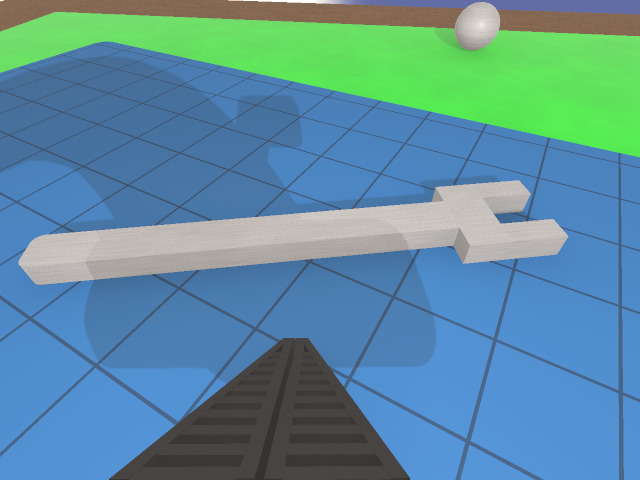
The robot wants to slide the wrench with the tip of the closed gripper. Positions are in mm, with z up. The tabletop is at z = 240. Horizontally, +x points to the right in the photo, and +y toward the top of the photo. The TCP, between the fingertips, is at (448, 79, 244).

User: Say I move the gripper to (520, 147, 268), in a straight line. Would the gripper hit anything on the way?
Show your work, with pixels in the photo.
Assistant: Path of the gripper's tip: (295, 343) to (456, 182)
Height above the table: 4 mm to 28 mm
Nothing is in the way.
Answer: No.

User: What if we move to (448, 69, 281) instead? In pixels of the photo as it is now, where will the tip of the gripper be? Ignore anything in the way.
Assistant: (288, 304)

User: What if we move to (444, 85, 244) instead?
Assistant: (285, 327)

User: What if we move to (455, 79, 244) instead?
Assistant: (314, 343)
